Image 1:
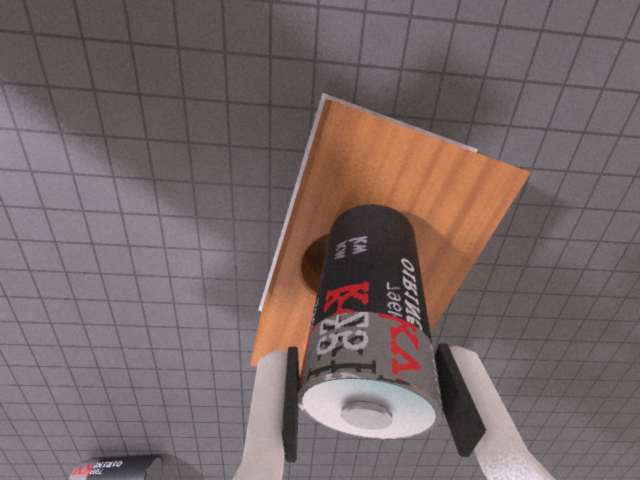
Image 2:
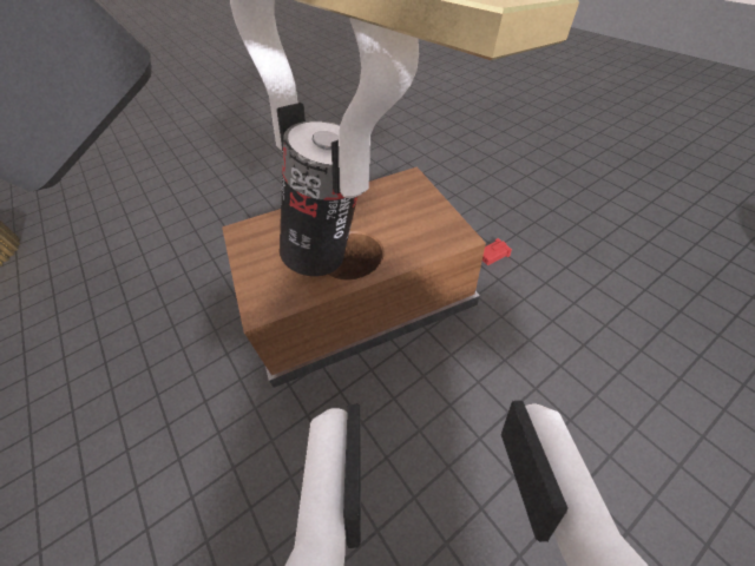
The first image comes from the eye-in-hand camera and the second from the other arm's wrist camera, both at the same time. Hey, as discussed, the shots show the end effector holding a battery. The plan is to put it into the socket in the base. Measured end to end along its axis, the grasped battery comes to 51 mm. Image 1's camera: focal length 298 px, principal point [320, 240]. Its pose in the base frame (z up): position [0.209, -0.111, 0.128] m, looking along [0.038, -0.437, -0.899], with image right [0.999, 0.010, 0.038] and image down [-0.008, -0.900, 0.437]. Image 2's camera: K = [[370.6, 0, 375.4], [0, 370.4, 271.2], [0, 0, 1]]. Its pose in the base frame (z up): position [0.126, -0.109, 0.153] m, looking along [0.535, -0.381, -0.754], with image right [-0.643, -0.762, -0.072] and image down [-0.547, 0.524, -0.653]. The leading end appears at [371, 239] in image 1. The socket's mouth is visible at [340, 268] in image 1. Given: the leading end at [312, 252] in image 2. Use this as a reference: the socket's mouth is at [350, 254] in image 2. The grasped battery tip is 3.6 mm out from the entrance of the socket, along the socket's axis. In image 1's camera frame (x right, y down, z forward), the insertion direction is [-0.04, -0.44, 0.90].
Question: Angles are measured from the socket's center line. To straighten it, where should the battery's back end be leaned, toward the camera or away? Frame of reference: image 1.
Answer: It should be leaned toward the camera.

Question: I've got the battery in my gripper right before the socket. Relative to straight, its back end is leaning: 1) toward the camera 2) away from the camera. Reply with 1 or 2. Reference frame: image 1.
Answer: 2

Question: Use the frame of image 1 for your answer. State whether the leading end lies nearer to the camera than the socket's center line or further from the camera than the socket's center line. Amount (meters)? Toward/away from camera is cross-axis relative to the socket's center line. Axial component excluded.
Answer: nearer, 0.009 m

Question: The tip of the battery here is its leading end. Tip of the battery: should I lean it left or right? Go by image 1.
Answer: Left.

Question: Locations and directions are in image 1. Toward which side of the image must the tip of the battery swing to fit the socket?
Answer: Left

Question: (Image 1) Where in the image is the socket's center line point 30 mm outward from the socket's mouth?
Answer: [352, 332]

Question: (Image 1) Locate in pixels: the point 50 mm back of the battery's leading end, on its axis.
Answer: [366, 411]

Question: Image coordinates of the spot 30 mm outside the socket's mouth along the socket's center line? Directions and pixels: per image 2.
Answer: [340, 195]

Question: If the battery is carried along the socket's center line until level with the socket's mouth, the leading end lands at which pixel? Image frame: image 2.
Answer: [313, 258]

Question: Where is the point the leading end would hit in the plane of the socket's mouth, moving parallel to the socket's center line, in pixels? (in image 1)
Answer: [368, 234]

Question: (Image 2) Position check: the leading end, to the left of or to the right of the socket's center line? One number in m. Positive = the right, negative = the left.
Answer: -0.015

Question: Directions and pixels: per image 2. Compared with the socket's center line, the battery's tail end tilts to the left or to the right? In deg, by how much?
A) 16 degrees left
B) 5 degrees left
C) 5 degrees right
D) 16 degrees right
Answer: D

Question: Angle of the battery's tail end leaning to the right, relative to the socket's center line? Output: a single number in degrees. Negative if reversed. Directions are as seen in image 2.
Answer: 16
